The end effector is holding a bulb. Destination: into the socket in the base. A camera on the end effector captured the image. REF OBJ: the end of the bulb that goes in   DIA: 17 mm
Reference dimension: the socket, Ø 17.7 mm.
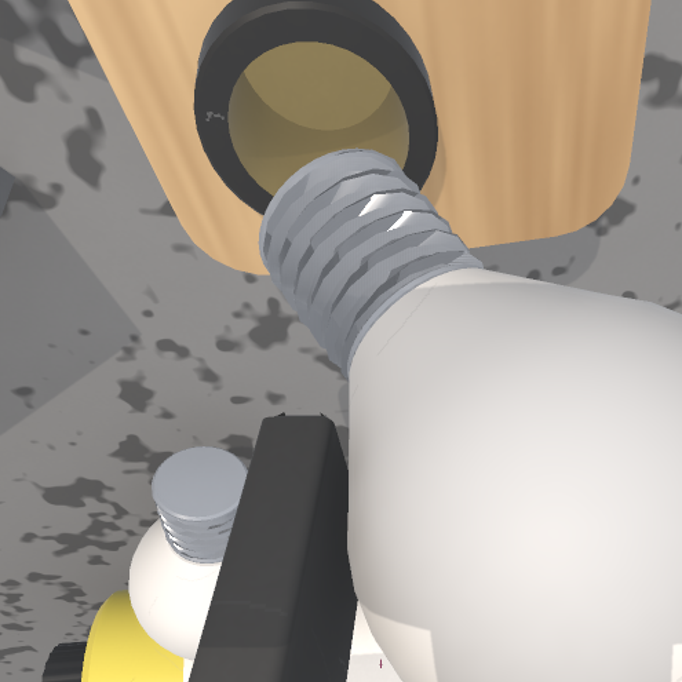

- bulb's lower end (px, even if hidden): [333, 221]
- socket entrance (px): [321, 136]
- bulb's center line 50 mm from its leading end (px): [663, 634]
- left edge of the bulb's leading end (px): [261, 246]
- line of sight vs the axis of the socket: 30 deg
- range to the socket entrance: 8.0 cm
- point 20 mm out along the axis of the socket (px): [327, 266]
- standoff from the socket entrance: 8.8 mm
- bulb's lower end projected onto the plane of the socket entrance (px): [331, 170]
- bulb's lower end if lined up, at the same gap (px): [323, 188]
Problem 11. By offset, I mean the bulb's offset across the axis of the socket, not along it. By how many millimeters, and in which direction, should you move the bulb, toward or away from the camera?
3.6 mm toward the camera
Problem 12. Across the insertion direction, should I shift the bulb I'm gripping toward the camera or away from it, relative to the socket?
I should shift it toward the camera.
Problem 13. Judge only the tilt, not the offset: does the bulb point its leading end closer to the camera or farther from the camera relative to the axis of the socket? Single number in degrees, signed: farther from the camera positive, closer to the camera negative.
-7
